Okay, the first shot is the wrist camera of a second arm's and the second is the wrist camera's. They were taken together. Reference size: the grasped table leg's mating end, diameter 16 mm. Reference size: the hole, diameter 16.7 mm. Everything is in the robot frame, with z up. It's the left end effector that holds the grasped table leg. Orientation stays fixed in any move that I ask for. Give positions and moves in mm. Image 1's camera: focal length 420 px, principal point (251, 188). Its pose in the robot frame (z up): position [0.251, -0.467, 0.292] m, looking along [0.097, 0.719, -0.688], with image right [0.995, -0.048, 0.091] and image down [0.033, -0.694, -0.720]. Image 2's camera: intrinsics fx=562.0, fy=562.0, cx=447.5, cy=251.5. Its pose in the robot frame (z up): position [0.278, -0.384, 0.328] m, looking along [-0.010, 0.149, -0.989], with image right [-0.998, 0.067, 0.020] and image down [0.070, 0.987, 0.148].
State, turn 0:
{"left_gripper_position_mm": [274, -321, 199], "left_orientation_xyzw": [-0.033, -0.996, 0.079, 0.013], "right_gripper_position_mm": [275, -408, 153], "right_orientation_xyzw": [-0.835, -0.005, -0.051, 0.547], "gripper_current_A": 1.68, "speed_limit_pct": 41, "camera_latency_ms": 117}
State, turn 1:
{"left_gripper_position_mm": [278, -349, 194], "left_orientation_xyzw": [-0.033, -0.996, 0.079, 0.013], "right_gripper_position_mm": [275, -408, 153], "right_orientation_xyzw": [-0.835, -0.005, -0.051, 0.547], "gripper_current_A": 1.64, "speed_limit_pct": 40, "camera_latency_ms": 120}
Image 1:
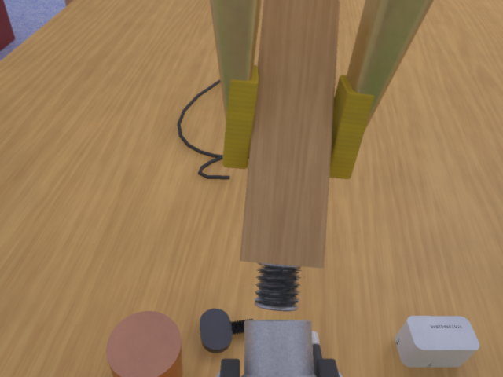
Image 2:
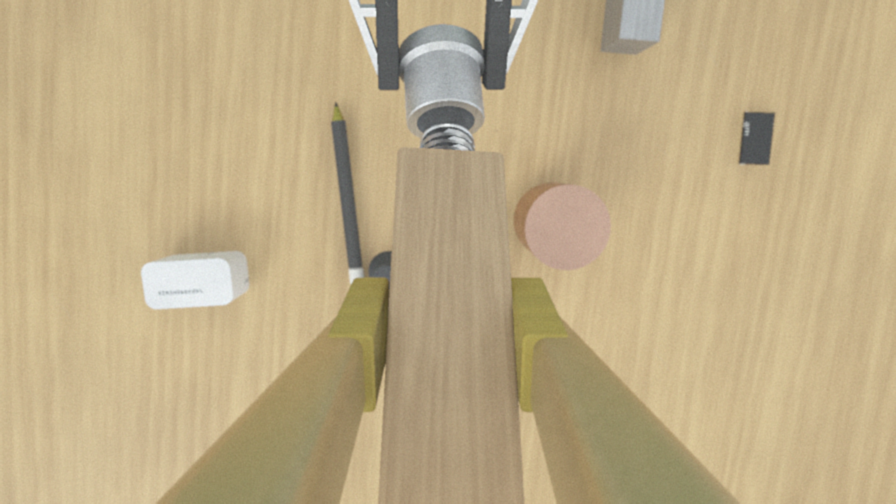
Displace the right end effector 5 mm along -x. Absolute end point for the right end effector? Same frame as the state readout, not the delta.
[270, -408, 153]
